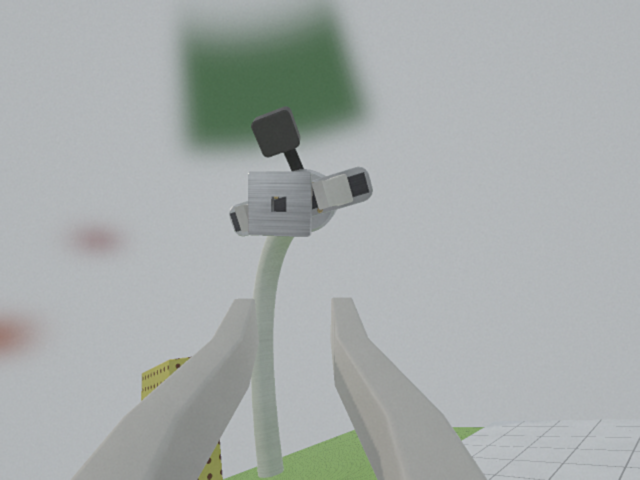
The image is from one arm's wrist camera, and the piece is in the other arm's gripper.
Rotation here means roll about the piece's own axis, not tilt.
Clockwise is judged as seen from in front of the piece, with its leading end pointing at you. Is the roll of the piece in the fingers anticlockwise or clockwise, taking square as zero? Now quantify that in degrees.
17° clockwise

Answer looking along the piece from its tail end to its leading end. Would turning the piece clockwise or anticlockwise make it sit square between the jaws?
Clockwise

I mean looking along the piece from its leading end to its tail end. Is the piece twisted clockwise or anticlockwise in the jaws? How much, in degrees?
17° clockwise

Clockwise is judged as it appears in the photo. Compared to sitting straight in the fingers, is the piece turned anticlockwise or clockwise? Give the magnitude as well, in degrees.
17° clockwise
